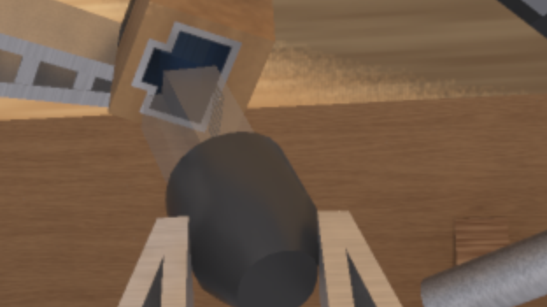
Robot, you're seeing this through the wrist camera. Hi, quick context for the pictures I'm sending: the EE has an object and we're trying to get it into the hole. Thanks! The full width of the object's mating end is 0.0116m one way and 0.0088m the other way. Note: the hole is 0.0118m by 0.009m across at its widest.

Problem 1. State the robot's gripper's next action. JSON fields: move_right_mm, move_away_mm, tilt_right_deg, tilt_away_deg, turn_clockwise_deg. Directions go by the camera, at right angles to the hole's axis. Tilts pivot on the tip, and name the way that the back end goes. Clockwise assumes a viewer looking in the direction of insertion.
{"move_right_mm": 0.4, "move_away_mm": -2.2, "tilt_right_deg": -19, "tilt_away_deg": -5, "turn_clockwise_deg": 15}
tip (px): [185, 106]
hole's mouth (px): [190, 77]
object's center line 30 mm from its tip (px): [270, 271]
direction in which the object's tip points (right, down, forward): [-0.30, -0.50, 0.81]
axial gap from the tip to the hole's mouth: 3 mm
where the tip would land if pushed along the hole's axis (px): [185, 93]
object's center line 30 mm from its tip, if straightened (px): [177, 257]
